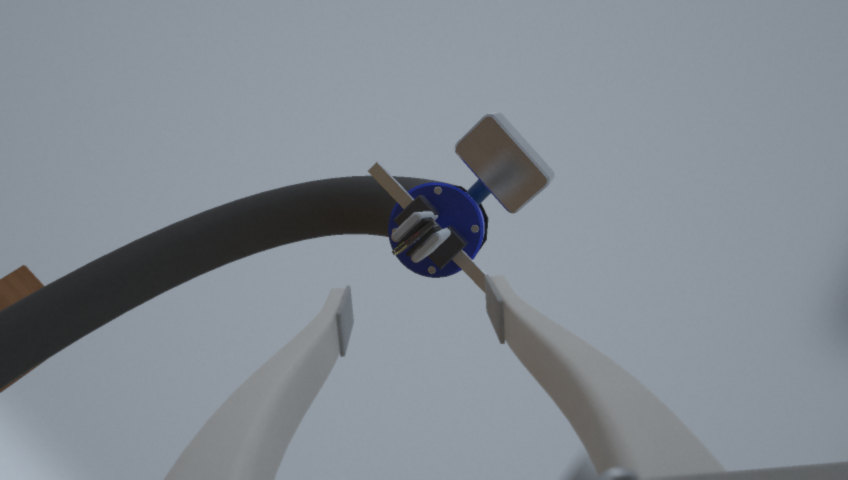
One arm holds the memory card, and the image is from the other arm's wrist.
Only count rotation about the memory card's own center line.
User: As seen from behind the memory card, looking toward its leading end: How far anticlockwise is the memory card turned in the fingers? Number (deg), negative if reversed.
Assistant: +6
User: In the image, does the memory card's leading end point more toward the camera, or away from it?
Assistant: toward
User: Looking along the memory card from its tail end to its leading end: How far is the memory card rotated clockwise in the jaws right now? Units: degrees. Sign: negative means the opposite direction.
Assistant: -6
